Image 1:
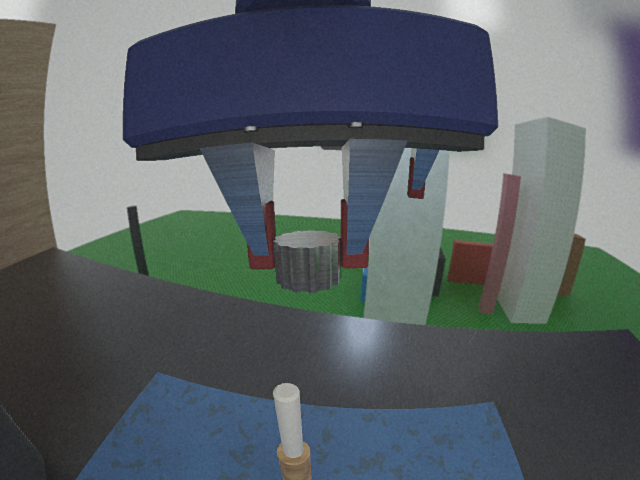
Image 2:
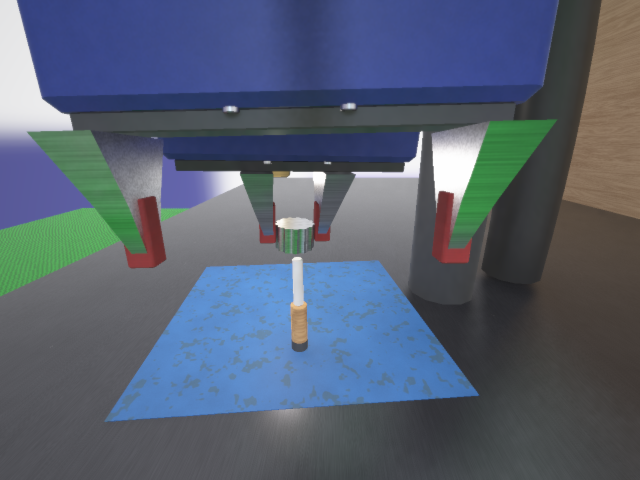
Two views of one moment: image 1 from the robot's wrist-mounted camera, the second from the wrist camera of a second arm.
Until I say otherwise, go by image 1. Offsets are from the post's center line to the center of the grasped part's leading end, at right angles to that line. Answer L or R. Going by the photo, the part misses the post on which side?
R
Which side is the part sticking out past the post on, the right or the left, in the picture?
right
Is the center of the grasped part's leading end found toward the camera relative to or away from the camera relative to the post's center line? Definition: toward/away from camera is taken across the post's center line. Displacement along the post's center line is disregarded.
away
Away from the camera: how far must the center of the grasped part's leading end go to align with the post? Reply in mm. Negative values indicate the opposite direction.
-35.0
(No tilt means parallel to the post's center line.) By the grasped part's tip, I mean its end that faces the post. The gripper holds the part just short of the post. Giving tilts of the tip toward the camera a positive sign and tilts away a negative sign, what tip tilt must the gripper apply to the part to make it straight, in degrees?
-3°
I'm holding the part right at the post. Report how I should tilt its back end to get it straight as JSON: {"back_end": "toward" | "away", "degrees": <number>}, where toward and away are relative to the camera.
{"back_end": "toward", "degrees": 3}
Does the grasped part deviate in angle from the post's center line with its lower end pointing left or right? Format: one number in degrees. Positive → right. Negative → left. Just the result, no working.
2
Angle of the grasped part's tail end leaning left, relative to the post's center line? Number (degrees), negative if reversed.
2
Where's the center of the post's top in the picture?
[286, 390]
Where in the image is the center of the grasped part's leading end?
[308, 278]
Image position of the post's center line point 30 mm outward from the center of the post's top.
[279, 316]
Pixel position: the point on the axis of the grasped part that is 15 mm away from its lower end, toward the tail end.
[307, 241]
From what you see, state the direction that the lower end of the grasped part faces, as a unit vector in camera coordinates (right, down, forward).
[0.02, 0.96, 0.28]
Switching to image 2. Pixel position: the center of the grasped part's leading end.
[294, 246]
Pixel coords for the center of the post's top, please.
[297, 258]
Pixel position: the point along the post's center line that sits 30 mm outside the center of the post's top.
[296, 223]
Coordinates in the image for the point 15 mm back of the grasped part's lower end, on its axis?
[294, 225]
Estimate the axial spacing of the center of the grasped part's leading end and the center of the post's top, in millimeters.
24.1 mm
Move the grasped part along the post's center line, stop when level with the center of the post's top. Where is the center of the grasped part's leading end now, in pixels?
[295, 278]
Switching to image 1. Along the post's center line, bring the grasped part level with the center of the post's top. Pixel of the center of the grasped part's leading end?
[309, 328]
